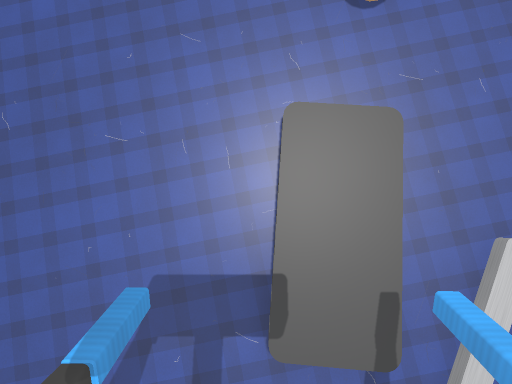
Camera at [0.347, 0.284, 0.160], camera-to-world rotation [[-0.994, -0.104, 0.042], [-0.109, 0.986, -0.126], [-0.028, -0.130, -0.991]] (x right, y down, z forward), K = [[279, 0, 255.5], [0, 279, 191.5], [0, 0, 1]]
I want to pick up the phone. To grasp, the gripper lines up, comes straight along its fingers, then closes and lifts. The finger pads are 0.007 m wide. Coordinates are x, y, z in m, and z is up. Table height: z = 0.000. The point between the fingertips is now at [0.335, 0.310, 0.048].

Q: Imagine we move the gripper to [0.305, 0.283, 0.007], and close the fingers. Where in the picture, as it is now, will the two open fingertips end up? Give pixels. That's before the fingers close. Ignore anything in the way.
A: [241, 235] and [445, 236]

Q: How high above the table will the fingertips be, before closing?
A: 0.007 m

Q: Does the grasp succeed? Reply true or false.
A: true
